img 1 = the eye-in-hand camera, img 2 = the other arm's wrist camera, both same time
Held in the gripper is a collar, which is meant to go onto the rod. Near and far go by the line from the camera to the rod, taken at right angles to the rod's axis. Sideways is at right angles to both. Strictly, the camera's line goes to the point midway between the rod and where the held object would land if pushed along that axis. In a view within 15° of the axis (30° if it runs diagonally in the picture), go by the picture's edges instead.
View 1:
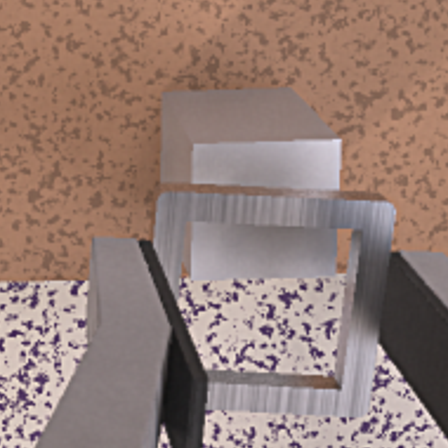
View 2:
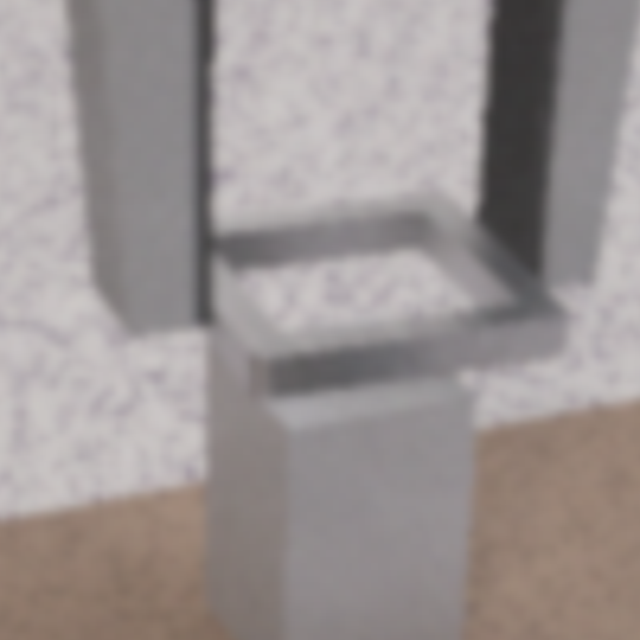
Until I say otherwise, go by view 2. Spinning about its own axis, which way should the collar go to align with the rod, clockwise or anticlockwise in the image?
It should go anticlockwise.
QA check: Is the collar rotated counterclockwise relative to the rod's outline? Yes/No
No
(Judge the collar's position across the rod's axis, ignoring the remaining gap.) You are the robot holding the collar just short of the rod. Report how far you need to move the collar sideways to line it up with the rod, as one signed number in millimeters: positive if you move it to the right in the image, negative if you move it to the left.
-1 mm
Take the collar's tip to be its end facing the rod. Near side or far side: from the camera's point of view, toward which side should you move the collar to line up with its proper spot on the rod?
Far side
